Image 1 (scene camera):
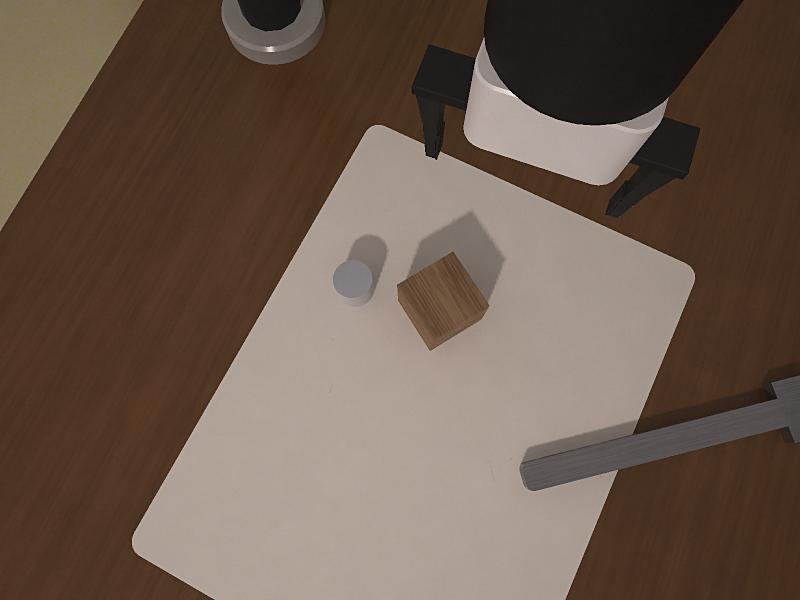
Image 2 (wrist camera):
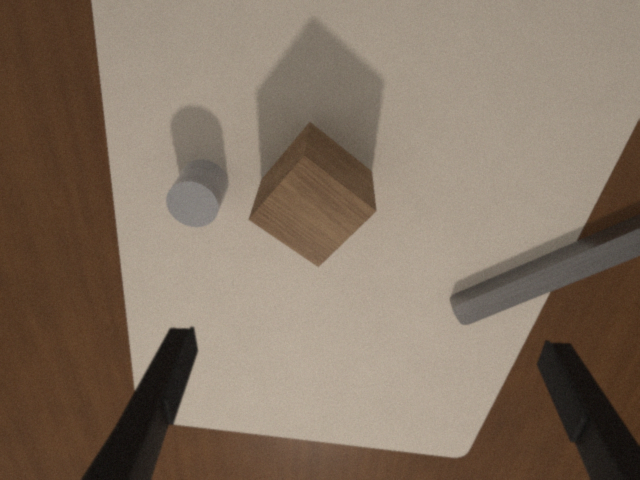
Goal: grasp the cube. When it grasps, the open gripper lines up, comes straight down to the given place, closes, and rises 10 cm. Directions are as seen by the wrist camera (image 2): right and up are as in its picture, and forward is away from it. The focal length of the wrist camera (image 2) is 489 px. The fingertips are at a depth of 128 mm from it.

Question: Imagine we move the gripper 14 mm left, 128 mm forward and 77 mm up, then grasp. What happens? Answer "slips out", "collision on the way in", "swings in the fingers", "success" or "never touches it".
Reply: slips out

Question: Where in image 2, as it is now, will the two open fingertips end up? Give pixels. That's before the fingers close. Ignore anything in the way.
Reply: (232, 142) and (403, 147)

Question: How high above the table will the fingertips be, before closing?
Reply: 30 mm
